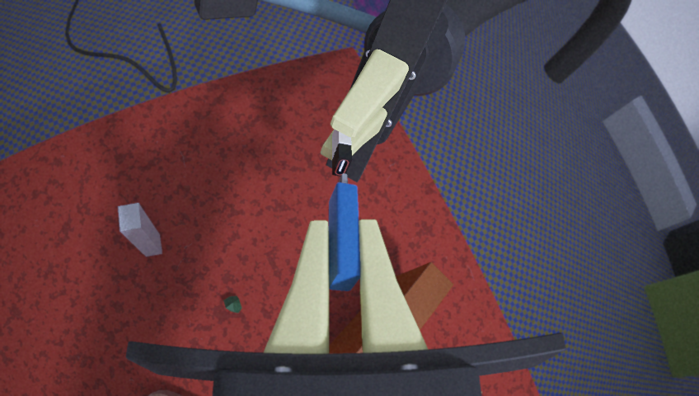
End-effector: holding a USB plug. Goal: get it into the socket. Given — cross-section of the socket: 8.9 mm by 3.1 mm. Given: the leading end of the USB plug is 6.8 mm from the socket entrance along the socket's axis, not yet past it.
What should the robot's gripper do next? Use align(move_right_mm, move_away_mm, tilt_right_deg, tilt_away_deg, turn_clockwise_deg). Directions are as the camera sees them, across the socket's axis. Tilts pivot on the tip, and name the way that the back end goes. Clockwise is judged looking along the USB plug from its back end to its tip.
align(-0.1, 0.2, 0, 0, 0)
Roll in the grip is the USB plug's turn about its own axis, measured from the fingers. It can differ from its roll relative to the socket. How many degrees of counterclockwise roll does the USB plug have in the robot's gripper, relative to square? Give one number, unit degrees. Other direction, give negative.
-16
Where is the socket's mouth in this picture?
(341, 167)
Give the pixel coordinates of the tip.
(342, 179)
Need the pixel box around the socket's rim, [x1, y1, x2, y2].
[336, 160, 347, 174]
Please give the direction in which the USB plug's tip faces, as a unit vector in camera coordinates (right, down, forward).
[-0.02, -0.80, 0.60]
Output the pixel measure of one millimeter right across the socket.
2.4
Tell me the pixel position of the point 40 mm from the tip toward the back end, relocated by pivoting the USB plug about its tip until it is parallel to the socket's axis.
(344, 271)
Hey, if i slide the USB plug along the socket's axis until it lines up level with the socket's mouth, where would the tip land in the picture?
(342, 167)
